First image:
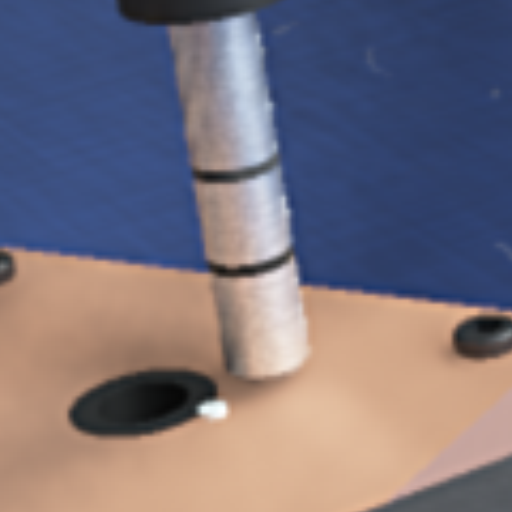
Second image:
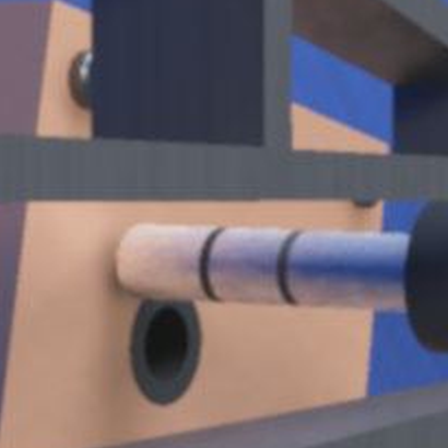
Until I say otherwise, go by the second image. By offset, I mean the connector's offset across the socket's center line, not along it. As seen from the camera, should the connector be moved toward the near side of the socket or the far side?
far
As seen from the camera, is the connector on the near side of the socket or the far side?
near
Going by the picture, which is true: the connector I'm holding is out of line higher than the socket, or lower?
higher
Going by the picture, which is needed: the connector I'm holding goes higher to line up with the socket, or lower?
lower
